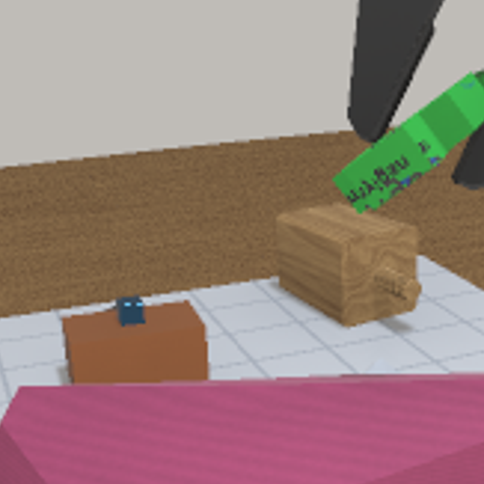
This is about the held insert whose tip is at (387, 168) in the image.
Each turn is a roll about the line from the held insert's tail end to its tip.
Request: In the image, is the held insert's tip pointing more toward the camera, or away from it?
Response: Toward
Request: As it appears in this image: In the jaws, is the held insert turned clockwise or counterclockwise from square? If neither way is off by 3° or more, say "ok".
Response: Clockwise
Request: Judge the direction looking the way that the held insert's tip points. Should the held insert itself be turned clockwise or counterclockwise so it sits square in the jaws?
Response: Clockwise
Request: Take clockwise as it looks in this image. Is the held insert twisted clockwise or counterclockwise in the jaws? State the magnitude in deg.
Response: Clockwise, 29°
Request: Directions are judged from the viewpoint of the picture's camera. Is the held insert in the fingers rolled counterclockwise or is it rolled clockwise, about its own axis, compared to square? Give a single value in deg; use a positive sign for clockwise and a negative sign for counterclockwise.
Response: 29
